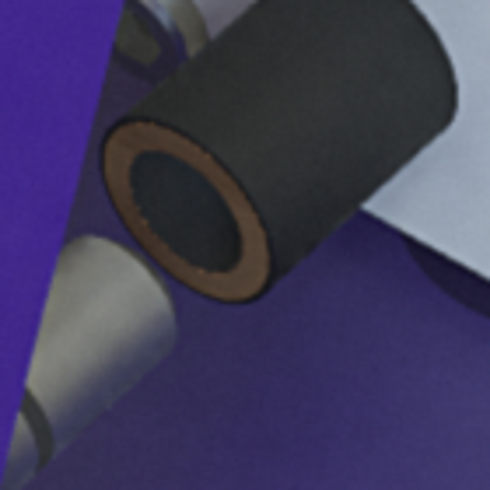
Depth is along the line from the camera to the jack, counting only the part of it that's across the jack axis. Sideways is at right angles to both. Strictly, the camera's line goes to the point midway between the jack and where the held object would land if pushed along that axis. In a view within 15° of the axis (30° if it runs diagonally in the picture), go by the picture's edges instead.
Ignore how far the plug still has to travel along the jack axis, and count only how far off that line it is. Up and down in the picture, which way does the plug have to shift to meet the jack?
Up
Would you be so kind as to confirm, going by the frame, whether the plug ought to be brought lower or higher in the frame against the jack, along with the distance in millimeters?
Higher, 1 mm
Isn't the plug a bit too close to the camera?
Yes
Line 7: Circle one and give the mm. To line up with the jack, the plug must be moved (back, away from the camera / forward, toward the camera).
Back, away from the camera, 1 mm
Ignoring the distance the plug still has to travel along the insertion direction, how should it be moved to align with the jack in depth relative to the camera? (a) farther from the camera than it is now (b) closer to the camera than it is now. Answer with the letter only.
a
